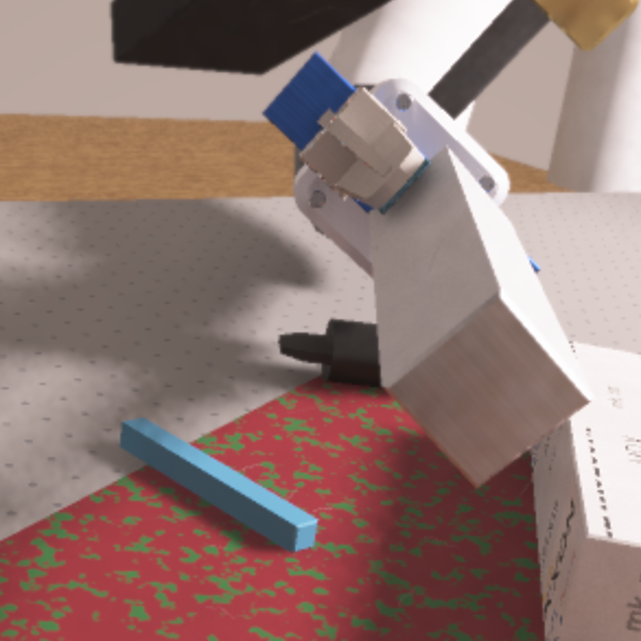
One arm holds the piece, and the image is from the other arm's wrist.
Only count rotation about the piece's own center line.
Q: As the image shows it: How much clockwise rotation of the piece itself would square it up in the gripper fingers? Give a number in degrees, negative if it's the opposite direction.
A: -6
